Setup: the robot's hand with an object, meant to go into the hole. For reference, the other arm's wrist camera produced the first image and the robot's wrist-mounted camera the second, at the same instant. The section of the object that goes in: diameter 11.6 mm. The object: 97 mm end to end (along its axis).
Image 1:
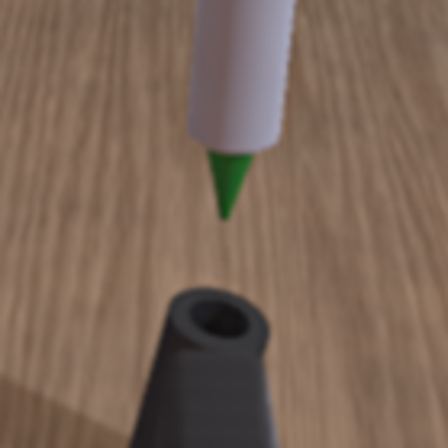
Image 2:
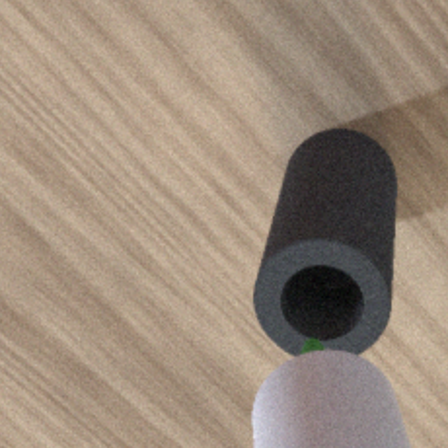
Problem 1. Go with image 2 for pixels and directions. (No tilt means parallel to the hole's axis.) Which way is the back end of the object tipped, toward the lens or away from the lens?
Toward the lens

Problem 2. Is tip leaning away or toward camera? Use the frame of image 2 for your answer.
away

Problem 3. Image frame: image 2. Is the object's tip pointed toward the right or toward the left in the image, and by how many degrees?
Toward the left, 9°

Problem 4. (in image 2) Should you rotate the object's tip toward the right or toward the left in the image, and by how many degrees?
Toward the right, 9°

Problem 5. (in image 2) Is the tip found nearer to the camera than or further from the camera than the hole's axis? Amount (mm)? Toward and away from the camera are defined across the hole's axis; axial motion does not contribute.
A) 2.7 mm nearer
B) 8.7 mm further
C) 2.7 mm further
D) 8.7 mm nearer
D
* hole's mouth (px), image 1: (219, 318)
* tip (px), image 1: (224, 218)
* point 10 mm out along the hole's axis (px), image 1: (230, 283)
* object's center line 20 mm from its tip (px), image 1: (232, 133)
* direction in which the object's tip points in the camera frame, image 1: [-0.01, 0.89, 0.45]
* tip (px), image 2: (312, 345)
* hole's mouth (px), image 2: (322, 303)
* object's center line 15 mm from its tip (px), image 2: (321, 395)
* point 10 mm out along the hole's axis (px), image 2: (317, 331)
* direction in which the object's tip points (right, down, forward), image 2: [-0.12, -0.54, 0.84]
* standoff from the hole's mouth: 30.3 mm
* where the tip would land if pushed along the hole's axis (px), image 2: (326, 256)
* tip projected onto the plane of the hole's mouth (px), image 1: (191, 329)
